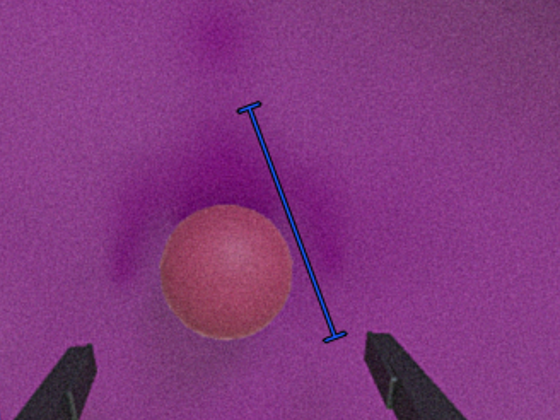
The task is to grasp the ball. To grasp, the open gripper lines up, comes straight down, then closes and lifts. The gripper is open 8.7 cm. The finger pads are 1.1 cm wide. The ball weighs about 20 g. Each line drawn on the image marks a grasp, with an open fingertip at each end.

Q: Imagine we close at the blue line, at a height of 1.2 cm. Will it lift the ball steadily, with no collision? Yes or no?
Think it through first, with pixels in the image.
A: Open fingertips: (249, 107) and (334, 337)
Way in: clear.
The fingers overlap it by 1.6 cm from their tips.
They only catch its edge, so the first finger pushes it aside.
Answer: No
